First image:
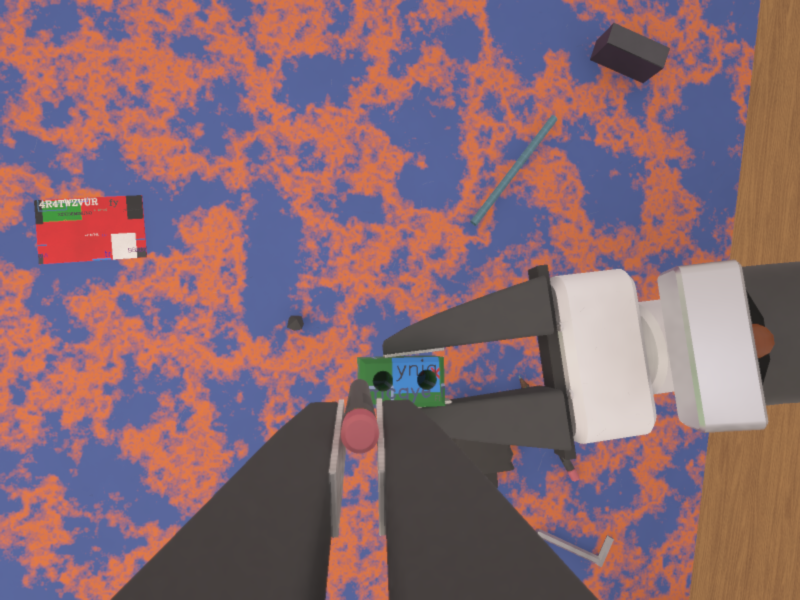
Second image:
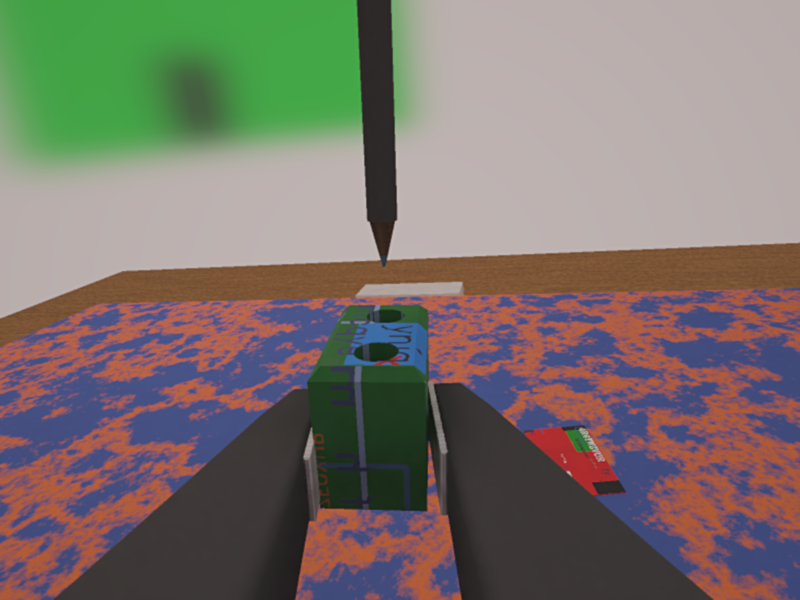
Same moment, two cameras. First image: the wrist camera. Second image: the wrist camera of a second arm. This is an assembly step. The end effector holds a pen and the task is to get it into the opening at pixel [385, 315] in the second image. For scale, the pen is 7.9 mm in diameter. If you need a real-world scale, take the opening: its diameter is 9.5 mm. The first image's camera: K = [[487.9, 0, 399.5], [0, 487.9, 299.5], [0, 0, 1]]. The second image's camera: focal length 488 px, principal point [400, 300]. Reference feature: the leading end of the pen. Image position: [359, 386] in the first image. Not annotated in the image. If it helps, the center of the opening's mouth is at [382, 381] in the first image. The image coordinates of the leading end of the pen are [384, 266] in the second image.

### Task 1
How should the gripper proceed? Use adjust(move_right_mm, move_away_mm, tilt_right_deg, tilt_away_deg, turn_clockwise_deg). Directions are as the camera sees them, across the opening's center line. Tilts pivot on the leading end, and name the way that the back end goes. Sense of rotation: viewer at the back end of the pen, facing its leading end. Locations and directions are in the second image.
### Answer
adjust(-0.1, -11.3, 0, -3, 0)
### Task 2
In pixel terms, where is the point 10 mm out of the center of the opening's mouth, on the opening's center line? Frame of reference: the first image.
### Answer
[385, 382]
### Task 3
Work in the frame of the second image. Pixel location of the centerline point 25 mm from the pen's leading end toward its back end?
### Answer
[380, 168]
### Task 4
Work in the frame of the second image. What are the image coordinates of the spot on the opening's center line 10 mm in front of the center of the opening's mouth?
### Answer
[384, 277]
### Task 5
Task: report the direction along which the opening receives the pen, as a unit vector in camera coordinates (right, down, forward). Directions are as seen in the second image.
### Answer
[0.03, 0.94, 0.33]
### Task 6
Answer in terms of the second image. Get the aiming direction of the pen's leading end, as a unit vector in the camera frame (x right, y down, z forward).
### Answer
[0.03, 0.96, 0.29]
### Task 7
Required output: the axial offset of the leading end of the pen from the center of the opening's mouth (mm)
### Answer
9.6
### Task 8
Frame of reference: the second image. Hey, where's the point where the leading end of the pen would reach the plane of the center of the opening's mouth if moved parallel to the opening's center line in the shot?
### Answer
[385, 300]
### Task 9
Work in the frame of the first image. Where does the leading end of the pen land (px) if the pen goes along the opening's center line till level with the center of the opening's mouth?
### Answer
[358, 384]
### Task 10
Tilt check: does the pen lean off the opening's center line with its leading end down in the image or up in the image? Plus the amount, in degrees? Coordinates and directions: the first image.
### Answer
0°
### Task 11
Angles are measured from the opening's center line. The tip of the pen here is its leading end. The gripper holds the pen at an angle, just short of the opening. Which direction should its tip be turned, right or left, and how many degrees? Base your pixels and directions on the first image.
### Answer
Left, 3 degrees
